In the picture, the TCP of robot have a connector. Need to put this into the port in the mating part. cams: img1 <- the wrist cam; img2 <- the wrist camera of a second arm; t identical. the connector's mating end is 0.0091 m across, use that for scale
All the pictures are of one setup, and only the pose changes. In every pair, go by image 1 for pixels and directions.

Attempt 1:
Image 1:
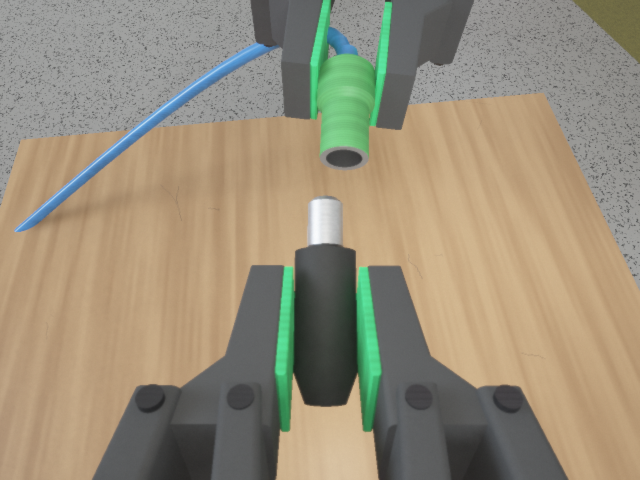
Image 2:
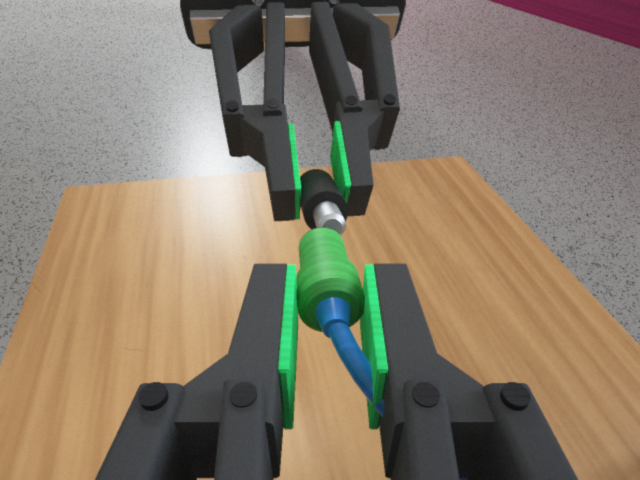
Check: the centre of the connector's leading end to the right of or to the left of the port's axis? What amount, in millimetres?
4.5 mm left
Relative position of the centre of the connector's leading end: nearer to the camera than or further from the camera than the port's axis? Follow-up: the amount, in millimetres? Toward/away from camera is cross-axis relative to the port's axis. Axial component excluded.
0.3 mm further
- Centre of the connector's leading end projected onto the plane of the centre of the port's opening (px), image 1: (327, 158)
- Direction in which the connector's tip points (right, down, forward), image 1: [0.00, -0.98, 0.22]

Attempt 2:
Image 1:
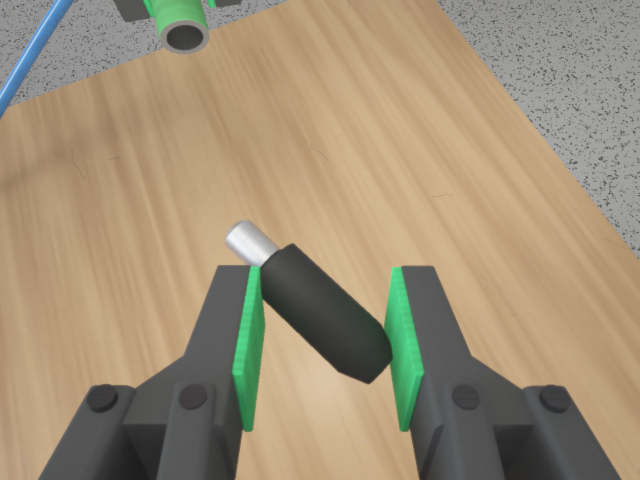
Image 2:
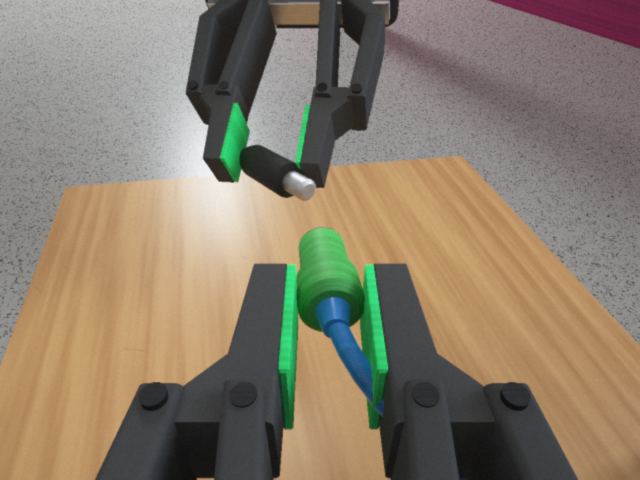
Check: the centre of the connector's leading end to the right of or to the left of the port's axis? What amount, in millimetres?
0.9 mm right
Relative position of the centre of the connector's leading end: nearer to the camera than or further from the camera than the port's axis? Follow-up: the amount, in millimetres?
5.8 mm further
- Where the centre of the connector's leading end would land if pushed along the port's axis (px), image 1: (191, 51)
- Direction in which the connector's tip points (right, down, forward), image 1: [-0.73, -0.66, 0.16]

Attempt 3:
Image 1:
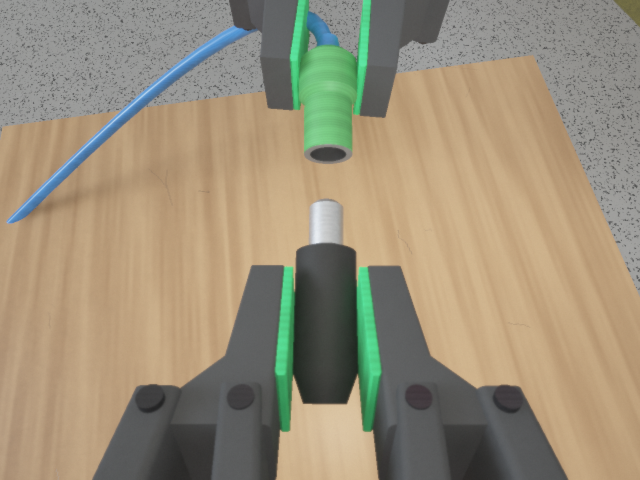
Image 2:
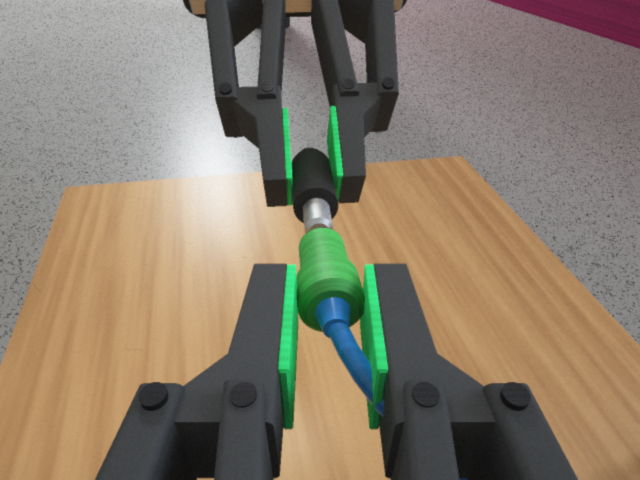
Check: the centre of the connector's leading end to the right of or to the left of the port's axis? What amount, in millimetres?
0.5 mm left
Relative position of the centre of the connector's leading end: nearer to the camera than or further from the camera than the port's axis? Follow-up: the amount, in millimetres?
2.0 mm further
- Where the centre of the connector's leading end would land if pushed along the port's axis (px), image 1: (326, 157)
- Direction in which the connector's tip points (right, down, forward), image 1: [0.01, -0.94, 0.34]

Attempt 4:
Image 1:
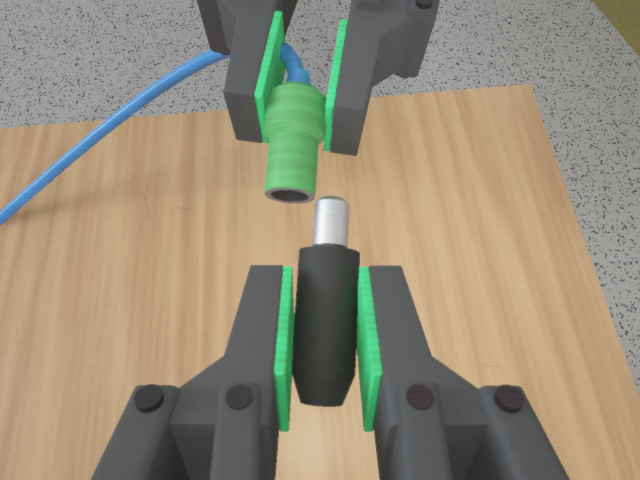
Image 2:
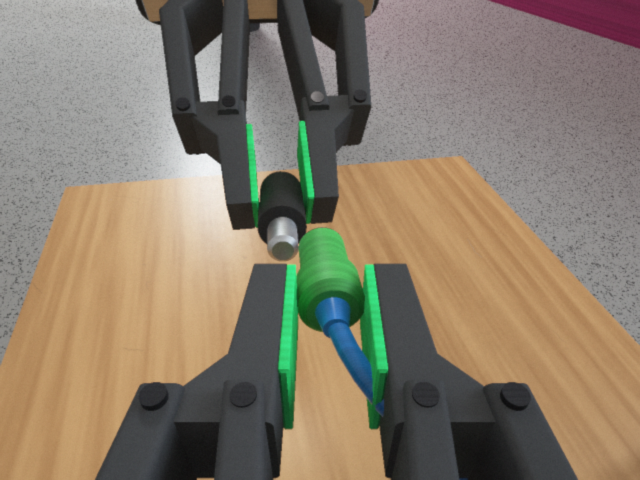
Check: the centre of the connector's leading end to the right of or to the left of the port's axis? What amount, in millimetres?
11.1 mm right
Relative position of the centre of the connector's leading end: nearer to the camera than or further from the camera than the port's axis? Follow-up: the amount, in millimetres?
0.2 mm further
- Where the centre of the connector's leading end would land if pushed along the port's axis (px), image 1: (332, 199)
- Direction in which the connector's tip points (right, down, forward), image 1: [0.06, -0.98, 0.21]

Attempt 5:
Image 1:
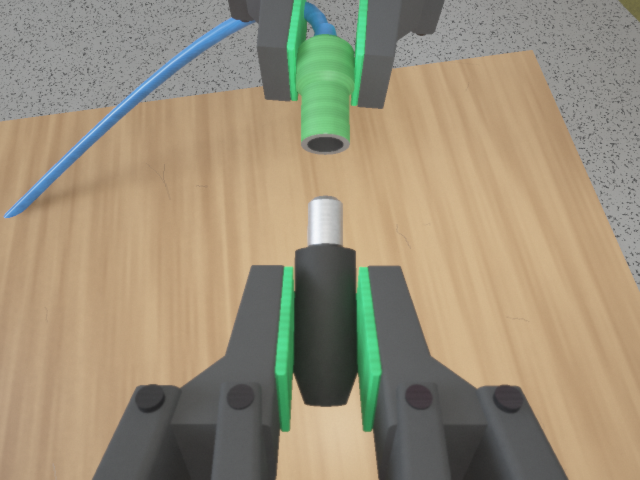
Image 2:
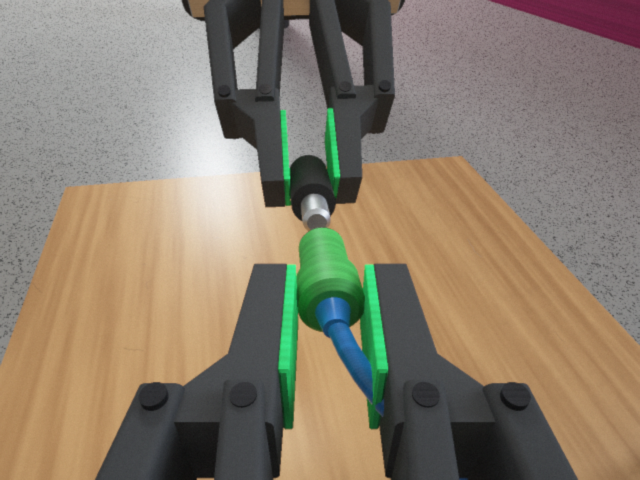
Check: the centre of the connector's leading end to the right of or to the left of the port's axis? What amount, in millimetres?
0.0 mm
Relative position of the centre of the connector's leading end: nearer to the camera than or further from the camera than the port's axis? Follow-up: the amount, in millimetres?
0.0 mm
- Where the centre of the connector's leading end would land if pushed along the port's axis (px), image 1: (325, 144)
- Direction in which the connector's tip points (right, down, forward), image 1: [0.00, -0.98, 0.22]
